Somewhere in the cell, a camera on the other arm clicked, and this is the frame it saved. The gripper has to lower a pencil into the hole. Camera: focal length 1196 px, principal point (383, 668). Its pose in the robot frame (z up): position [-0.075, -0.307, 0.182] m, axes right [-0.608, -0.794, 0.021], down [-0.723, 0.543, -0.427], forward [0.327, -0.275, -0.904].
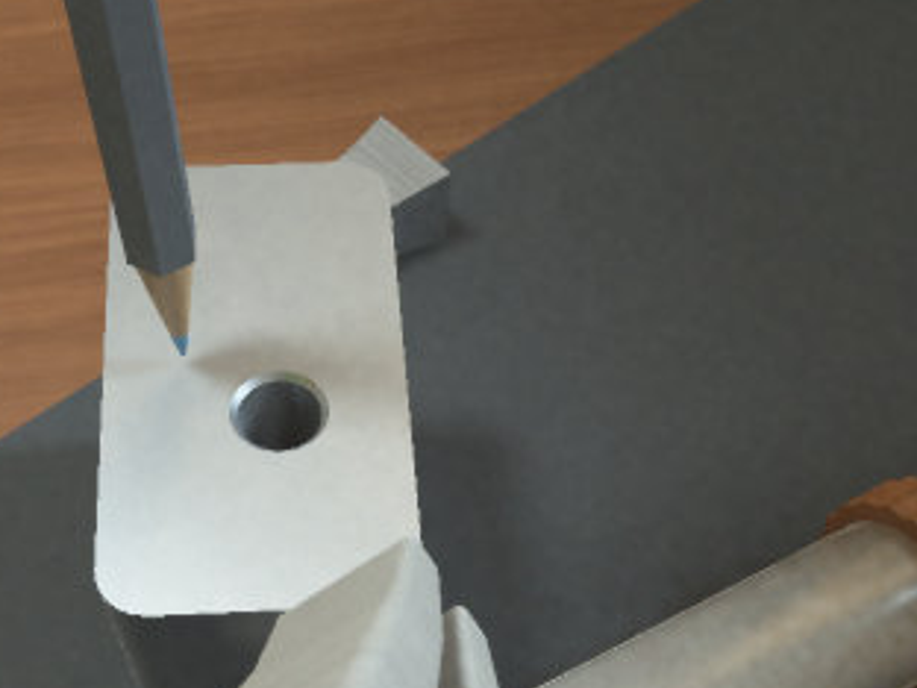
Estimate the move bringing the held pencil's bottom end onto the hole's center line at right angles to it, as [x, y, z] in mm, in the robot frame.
[-13.2, -5.2, 0.0]

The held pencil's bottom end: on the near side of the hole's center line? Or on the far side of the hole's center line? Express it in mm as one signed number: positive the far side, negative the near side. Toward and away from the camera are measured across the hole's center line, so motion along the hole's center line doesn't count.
9.3

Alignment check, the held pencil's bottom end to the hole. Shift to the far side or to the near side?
Near side

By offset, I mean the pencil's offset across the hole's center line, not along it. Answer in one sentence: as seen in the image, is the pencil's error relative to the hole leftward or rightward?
Its error is leftward.

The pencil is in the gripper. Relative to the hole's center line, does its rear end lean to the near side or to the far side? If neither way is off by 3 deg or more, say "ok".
ok

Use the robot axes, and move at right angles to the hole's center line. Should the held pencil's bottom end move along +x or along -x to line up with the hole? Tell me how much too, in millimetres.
13.2 mm -x

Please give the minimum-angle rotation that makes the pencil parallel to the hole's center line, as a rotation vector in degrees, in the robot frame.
[0, -1, 0]

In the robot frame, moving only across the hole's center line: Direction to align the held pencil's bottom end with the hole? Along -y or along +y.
-y
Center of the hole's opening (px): (279, 411)
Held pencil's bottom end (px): (183, 353)
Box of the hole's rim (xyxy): [236, 376, 322, 446]
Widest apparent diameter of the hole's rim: 86 px
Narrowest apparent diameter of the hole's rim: 69 px
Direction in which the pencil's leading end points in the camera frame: [-0.01, 0.43, 0.90]
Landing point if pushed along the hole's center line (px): (185, 363)
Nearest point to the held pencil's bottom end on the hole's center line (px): (278, 401)
